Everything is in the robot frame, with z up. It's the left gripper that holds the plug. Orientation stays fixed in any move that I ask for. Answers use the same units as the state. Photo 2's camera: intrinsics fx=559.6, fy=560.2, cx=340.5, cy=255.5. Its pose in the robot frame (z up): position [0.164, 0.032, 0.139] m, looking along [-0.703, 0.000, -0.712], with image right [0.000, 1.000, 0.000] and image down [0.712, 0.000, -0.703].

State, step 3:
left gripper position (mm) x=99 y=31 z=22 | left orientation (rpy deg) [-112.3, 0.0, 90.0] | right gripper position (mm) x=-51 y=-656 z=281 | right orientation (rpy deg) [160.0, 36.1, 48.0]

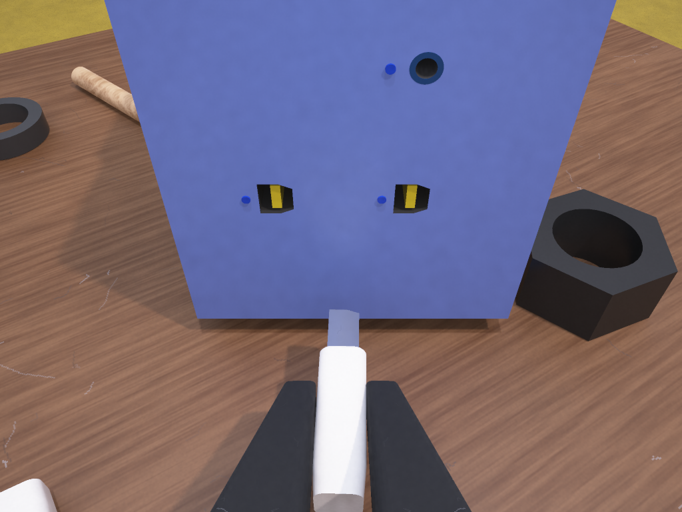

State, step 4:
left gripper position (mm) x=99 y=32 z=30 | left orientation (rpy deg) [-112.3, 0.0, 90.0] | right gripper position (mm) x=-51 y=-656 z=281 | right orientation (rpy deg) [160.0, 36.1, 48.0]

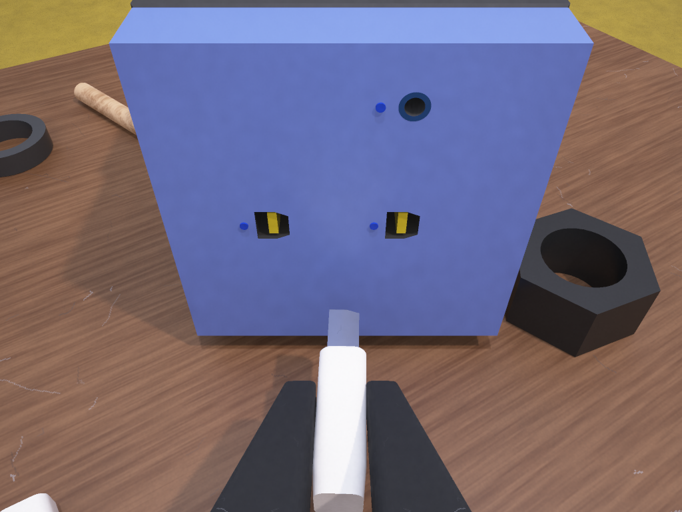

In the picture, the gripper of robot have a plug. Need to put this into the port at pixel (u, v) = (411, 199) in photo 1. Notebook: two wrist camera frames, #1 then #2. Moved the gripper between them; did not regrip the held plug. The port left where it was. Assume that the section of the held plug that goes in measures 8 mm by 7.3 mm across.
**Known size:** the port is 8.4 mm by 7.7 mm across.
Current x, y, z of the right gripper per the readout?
x=-51 y=-656 z=281
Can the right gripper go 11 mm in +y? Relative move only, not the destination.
x=0 y=11 z=0
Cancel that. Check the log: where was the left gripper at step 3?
x=99 y=31 z=22
